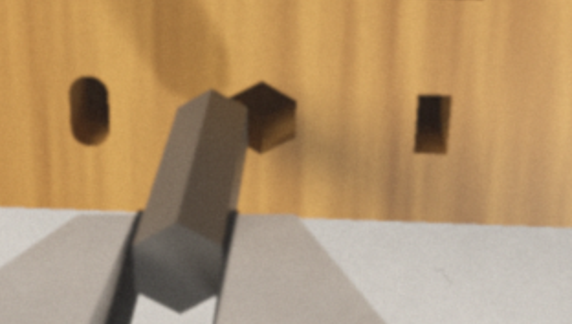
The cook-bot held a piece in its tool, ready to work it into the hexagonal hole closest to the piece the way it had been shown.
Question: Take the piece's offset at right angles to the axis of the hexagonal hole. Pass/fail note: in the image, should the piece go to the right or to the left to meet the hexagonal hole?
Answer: To the right
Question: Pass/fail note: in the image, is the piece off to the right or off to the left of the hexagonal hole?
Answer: Off to the left
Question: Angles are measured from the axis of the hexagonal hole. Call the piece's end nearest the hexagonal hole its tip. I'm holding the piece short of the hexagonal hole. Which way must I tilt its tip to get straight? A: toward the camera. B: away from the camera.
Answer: A
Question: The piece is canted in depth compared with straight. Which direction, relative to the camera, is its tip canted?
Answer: Away from the camera
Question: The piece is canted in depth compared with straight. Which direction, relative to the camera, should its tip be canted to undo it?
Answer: Toward the camera
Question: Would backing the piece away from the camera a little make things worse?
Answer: No
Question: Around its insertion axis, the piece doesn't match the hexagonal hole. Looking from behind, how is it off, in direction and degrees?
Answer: Counter-clockwise by 2°
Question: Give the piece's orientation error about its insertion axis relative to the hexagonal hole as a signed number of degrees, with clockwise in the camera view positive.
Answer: -2°
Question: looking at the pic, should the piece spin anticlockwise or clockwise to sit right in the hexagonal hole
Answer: clockwise
